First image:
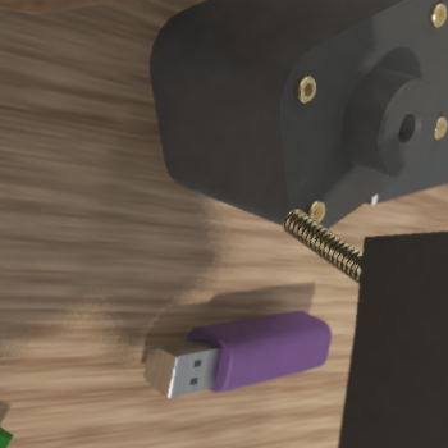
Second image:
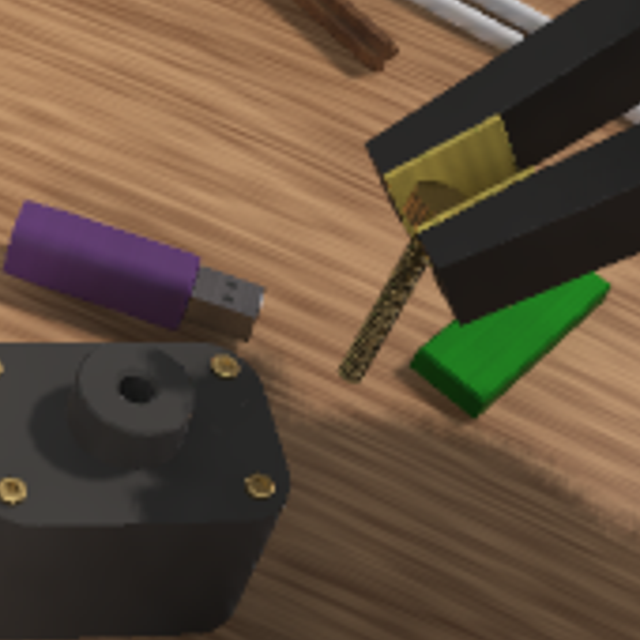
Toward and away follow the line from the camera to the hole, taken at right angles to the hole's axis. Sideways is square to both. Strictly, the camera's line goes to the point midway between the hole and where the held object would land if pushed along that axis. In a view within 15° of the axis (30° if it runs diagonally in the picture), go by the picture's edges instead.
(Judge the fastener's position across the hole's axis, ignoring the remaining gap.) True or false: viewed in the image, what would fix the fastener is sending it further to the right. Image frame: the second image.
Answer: False

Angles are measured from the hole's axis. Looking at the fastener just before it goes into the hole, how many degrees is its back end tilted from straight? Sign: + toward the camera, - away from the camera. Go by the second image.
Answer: -10°

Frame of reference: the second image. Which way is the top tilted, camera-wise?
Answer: Away from the camera.

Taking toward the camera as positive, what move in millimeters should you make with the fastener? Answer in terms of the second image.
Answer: 16.3 mm

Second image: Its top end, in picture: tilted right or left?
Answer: right

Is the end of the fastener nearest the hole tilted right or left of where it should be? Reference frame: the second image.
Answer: left

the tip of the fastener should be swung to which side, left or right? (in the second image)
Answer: right
